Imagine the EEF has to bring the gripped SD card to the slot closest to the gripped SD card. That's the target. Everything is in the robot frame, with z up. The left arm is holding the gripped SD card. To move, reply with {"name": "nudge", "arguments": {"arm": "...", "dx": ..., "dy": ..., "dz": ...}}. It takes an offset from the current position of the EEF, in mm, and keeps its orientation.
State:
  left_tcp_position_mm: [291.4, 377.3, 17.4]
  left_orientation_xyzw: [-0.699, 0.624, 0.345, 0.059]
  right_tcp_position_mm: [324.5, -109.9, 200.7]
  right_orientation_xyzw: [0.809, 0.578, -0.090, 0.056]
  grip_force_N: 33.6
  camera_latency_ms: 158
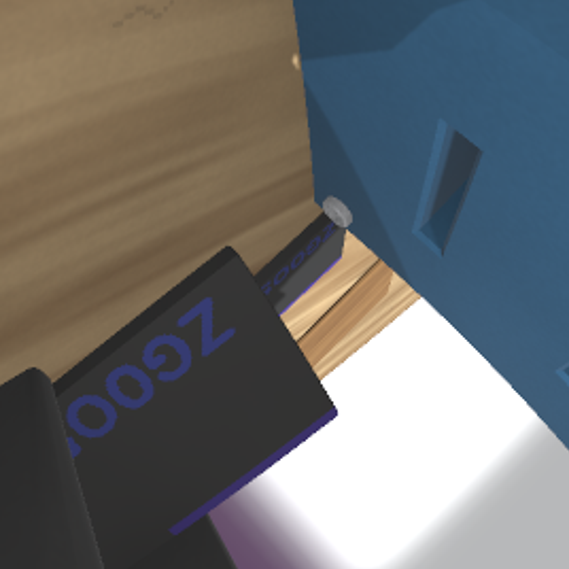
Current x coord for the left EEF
291.4
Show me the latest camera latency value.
158 ms
